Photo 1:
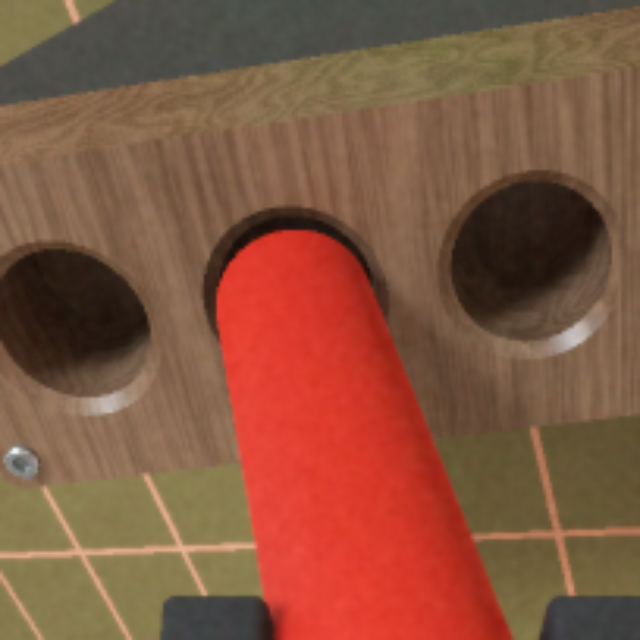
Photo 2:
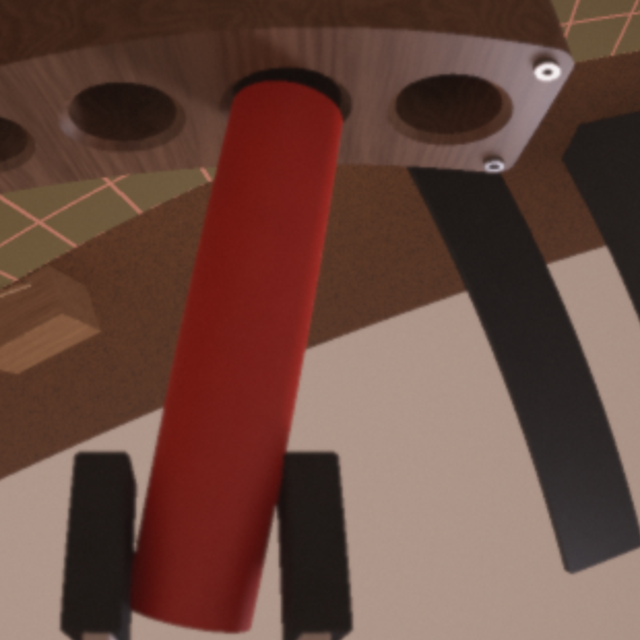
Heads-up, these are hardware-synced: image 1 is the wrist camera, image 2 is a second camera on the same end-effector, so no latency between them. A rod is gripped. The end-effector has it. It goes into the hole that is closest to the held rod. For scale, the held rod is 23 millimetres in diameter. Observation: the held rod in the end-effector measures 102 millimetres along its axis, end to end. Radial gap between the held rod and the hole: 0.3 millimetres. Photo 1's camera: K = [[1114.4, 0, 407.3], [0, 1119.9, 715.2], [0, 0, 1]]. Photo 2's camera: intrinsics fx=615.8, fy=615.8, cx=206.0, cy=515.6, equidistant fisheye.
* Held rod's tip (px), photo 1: (295, 309)
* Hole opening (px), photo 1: (296, 302)
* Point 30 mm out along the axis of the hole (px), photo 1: (279, 404)
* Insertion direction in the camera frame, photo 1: [0.00, -0.70, 0.71]
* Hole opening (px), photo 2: (286, 107)
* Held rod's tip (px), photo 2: (286, 115)
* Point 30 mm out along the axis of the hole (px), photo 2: (293, 230)
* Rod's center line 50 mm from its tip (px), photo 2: (243, 333)
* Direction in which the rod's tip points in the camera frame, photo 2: [0.19, -0.98, -0.02]
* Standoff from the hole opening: 2.4 mm
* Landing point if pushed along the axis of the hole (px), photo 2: (286, 107)
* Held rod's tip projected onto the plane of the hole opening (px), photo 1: (296, 302)
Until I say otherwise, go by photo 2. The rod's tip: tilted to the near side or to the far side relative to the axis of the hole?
Far side
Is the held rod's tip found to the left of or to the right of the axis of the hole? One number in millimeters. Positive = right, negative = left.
0.0
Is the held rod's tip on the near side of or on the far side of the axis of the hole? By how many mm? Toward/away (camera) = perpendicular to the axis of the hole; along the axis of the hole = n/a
0.0 mm
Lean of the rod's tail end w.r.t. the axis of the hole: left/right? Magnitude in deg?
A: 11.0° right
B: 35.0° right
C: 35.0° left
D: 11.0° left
D
